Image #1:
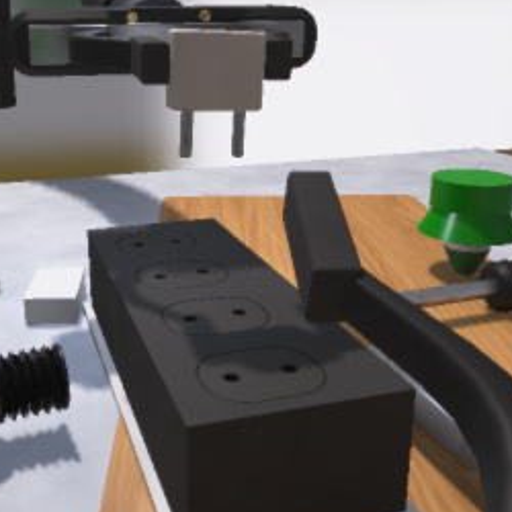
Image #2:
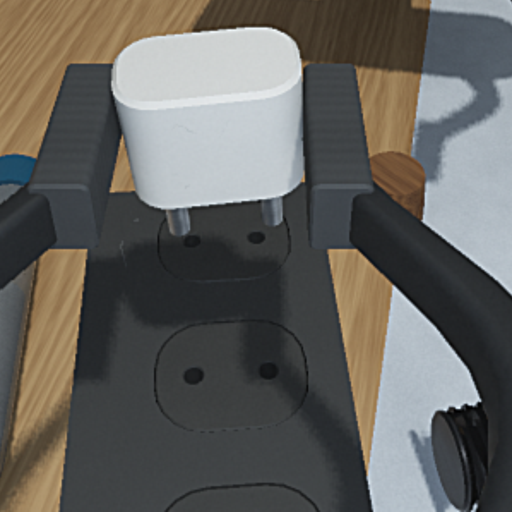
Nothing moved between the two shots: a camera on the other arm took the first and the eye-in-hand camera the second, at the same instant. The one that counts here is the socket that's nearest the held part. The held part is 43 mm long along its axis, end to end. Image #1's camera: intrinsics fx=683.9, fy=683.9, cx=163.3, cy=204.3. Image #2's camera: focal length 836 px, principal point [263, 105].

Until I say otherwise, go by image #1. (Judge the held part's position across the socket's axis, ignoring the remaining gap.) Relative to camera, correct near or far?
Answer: Near
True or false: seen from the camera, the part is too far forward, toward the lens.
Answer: False
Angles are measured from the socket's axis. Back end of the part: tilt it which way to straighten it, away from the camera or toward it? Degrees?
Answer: Toward the camera, 3°
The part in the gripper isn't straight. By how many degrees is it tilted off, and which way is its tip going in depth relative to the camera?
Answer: 3°, tip toward the camera
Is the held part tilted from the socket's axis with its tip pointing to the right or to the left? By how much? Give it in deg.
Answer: left, 3°
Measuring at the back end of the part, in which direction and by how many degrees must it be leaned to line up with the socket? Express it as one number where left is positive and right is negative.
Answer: +3°
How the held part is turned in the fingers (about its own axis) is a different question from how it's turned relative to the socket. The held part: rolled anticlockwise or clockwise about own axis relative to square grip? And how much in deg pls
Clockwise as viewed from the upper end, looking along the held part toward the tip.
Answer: anticlockwise, 5°
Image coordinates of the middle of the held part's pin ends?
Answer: [211, 157]
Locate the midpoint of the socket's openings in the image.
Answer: [214, 315]
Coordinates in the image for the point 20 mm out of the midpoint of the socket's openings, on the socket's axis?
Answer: [214, 263]
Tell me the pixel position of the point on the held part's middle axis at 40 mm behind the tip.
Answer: [216, 39]
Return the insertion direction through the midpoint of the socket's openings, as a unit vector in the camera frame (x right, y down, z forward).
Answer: [0.02, 0.97, 0.26]
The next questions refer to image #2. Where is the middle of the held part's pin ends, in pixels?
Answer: [226, 224]
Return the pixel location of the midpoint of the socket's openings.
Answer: [231, 372]
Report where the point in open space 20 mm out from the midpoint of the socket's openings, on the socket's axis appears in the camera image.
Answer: [229, 325]
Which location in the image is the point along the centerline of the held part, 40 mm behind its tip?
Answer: [207, 74]
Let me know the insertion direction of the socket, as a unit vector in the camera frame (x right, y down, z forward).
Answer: [0.00, 0.77, 0.64]
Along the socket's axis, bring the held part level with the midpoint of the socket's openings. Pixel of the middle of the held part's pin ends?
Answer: [232, 382]
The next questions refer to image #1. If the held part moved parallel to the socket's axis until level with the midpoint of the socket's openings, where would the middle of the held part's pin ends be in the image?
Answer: [211, 312]
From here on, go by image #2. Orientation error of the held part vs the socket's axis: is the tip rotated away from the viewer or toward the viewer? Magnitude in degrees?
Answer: away, 2°
